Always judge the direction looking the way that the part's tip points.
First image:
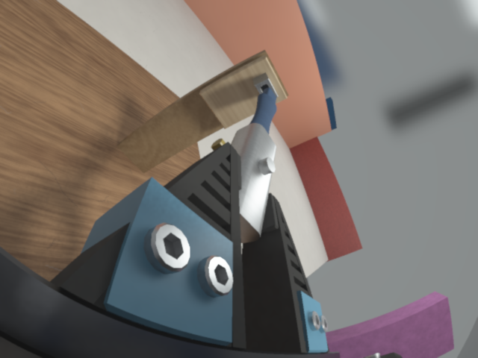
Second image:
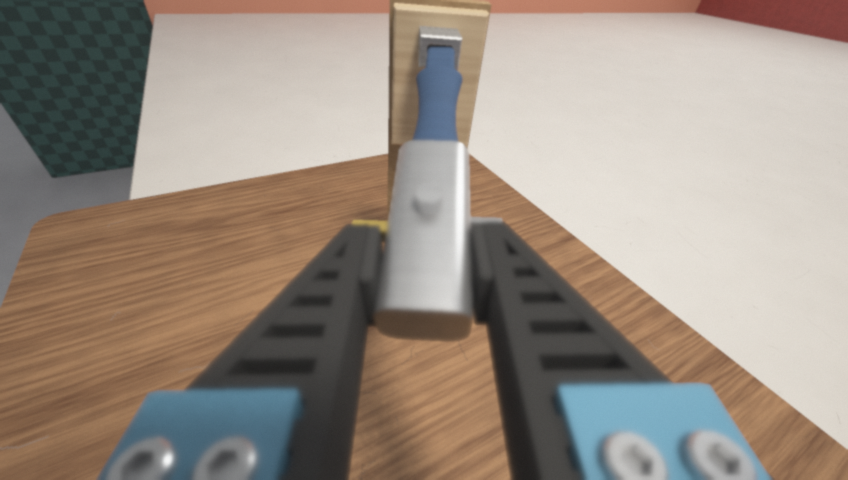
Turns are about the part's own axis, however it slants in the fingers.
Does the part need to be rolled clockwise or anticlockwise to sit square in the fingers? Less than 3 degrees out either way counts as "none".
none
